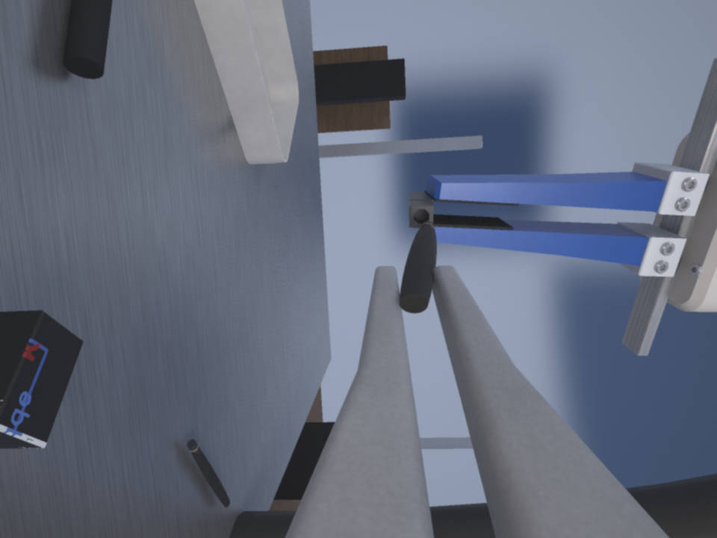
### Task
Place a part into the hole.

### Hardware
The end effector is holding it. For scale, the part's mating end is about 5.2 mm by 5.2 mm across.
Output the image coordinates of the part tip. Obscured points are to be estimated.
[427, 228]
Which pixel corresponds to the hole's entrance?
[421, 216]
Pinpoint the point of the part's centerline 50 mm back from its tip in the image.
[420, 264]
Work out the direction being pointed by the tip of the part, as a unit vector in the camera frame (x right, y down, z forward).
[0.17, -0.27, 0.95]
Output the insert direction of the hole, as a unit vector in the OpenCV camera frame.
[0.08, -0.38, 0.92]
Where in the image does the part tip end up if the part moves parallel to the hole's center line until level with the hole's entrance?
[426, 224]
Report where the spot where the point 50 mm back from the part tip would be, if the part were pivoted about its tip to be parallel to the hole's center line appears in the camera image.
[436, 284]
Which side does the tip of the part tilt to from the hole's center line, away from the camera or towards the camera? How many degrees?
away, 7°
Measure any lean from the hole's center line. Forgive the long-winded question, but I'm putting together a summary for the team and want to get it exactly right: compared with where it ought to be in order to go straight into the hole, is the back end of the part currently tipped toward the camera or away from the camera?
Toward
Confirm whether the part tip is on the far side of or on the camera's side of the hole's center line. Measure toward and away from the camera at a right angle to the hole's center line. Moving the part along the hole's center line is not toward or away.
far side
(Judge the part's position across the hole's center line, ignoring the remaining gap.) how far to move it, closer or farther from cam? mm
closer, 3.0 mm
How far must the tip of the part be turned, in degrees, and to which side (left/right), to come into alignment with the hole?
4 degrees, left
